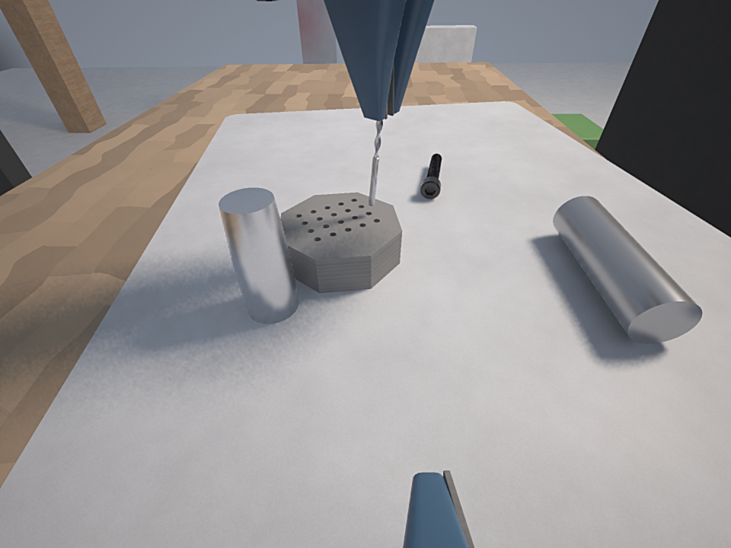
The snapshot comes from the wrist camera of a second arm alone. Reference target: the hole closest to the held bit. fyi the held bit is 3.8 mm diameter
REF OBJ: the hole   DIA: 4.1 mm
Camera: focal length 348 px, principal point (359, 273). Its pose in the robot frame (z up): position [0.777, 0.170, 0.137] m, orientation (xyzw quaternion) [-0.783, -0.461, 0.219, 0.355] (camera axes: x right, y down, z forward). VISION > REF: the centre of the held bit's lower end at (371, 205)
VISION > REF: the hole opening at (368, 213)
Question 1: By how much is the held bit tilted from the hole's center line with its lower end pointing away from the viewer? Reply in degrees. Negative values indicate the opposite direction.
-7

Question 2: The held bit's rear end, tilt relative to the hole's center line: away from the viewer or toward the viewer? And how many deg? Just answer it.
Away, 7°

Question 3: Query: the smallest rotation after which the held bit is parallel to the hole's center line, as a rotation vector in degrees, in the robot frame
[8, 3, 0]

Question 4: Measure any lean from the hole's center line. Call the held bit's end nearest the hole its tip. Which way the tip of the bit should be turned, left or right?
It should be turned to the right.

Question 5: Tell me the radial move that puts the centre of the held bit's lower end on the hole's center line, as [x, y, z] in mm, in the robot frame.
[-2.1, -0.6, 0.0]

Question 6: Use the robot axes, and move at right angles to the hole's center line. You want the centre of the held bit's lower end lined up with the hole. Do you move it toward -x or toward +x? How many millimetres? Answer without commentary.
-x, 2 mm
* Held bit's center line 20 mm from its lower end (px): (374, 172)
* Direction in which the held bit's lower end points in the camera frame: [-0.07, 0.83, 0.56]
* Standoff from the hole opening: 7 mm
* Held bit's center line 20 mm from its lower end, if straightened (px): (371, 173)
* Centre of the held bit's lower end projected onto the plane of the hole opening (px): (371, 214)
